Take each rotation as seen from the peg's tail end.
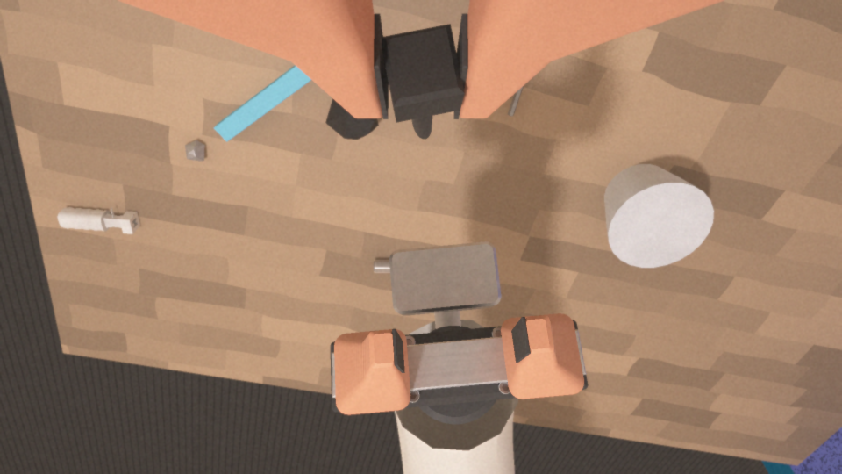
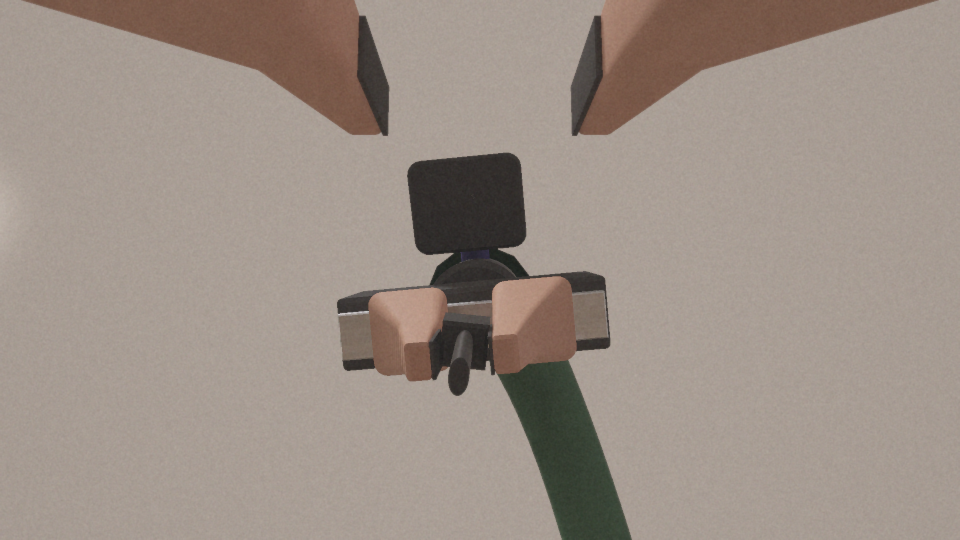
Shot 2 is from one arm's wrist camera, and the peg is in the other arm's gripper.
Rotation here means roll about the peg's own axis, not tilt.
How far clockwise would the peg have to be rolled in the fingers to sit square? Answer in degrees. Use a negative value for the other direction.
11.1
